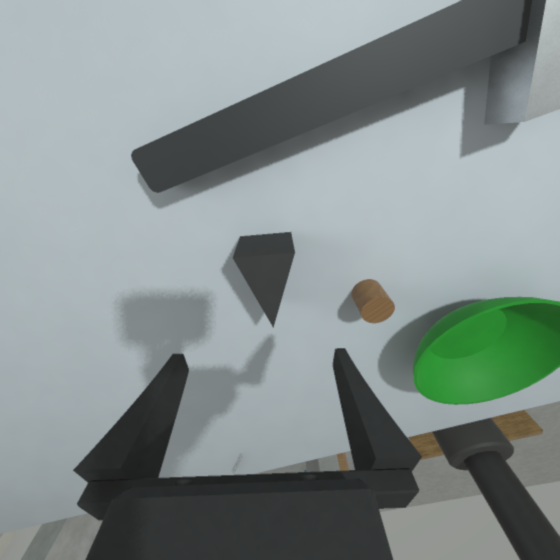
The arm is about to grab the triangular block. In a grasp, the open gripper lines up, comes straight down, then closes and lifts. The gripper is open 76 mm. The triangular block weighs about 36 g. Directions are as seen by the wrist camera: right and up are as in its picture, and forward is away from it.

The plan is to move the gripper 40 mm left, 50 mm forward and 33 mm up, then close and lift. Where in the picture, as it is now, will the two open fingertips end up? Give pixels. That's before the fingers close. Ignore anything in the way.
[159, 292] and [263, 289]

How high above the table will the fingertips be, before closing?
20 mm

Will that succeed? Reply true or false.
false
